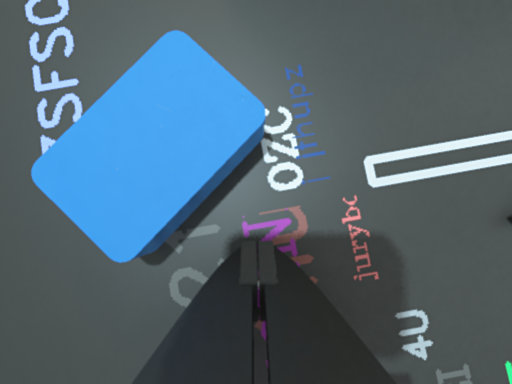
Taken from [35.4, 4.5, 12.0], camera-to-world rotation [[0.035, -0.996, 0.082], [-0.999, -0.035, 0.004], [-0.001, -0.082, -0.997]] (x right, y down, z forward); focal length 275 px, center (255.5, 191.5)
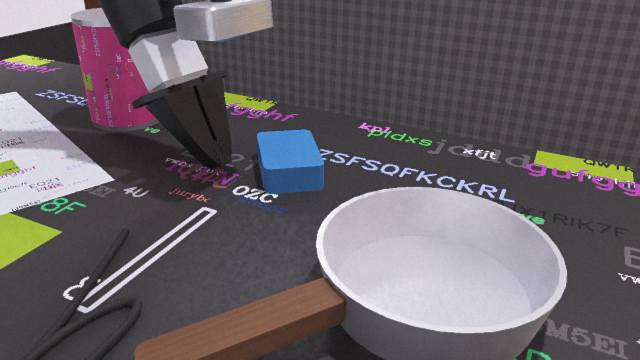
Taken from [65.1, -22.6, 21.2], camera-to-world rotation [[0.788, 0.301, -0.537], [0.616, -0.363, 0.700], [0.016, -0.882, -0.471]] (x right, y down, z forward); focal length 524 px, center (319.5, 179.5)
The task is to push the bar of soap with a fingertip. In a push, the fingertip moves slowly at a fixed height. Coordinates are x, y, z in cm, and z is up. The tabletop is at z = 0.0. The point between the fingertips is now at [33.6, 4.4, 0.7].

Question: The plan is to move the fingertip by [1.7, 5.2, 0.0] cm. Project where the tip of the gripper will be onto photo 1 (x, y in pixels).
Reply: [131, 211]

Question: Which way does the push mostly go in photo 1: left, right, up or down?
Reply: left

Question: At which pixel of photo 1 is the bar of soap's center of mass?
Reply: [160, 149]

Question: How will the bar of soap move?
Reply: It slides, and turns clockwise by about 30° (seen from above).
